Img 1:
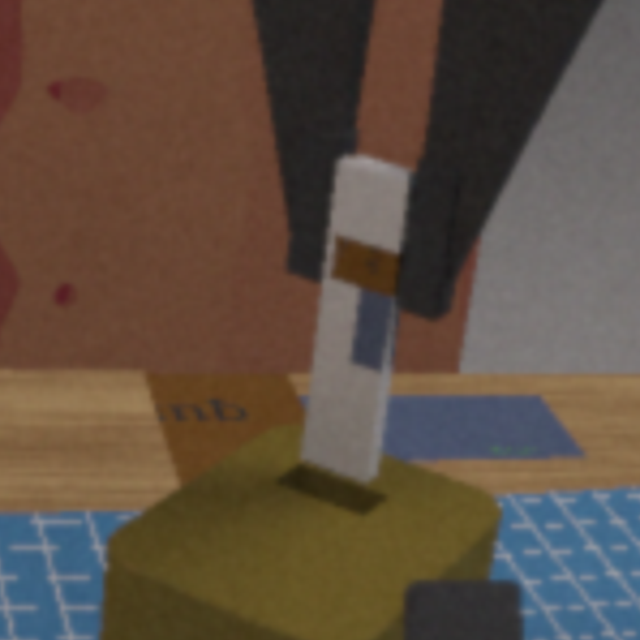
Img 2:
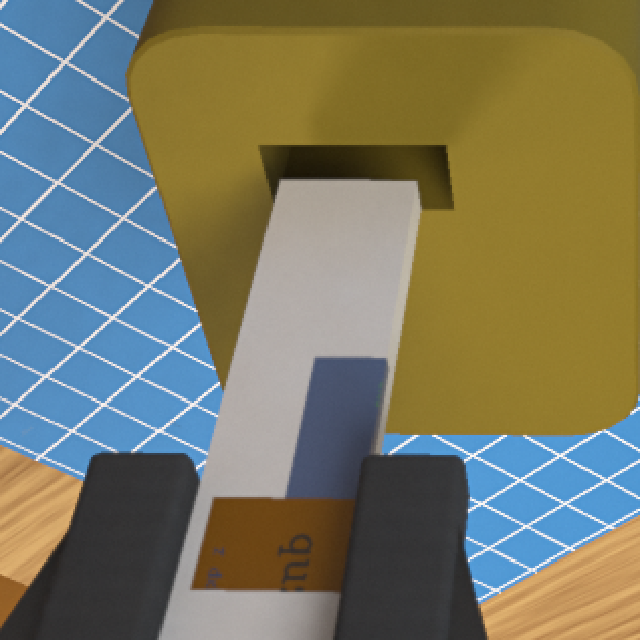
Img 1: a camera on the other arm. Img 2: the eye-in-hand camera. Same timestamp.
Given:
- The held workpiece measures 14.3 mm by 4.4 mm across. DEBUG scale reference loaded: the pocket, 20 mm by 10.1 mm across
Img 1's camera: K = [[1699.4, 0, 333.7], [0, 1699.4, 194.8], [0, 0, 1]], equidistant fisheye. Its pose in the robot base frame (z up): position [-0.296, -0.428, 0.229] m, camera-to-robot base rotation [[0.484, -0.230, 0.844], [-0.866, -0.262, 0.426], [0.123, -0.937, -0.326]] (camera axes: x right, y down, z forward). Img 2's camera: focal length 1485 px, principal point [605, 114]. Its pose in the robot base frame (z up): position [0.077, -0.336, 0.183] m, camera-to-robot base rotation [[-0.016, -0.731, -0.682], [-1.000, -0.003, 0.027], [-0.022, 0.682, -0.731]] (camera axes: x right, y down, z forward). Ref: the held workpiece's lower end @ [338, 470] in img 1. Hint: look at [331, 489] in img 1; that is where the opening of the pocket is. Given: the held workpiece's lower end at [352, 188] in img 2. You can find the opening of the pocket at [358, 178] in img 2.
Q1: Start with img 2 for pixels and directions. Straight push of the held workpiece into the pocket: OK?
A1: Yes. It's lined up and straight, so push it straight in.

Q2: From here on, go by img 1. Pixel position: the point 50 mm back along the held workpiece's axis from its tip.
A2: [370, 227]

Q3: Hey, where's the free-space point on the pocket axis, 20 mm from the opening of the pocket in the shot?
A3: [344, 396]

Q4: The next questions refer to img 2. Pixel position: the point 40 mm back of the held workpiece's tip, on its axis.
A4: [281, 522]

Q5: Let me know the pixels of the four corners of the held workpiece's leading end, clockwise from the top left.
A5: [292, 179], [409, 180], [411, 196], [296, 195]

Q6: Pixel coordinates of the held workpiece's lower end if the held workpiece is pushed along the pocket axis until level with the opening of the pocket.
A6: [357, 166]

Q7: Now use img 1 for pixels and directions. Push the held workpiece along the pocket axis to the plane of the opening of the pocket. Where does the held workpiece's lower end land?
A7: [336, 485]
